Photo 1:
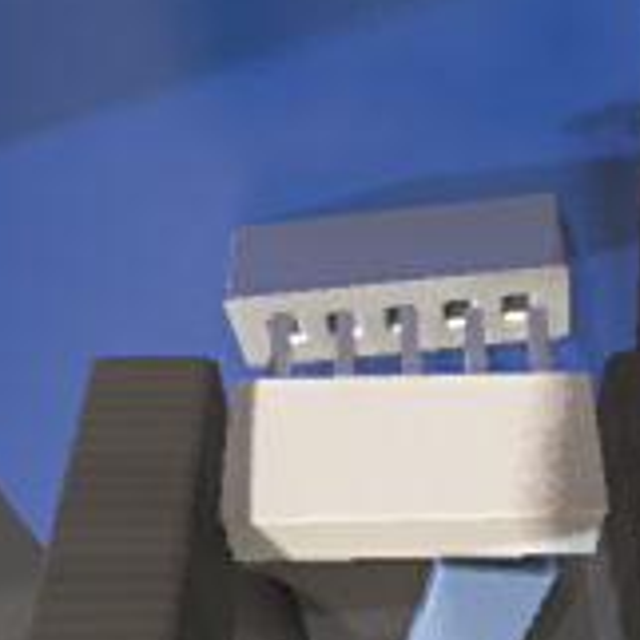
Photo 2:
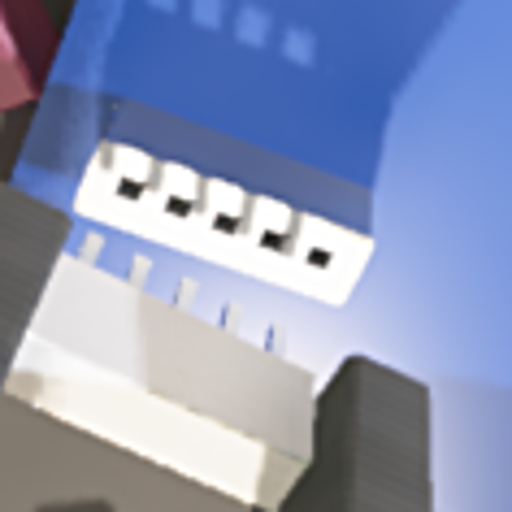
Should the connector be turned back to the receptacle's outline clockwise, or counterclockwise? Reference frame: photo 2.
counterclockwise
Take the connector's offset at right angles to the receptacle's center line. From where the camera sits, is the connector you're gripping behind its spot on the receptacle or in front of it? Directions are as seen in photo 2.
Behind
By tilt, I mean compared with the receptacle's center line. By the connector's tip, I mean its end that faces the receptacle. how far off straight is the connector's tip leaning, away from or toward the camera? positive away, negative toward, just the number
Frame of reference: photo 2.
+4°
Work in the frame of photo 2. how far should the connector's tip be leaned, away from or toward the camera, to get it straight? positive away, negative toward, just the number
-4°
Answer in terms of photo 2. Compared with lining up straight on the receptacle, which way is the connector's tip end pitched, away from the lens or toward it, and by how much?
Away from the lens, 4°
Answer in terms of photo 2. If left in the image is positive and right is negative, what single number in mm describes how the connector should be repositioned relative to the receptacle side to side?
-2.2 mm
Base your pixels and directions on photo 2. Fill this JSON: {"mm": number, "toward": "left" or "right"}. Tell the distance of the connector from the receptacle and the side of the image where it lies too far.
{"mm": 2.2, "toward": "left"}
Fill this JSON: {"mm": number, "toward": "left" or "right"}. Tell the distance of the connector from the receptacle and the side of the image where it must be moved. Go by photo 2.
{"mm": 2.2, "toward": "right"}
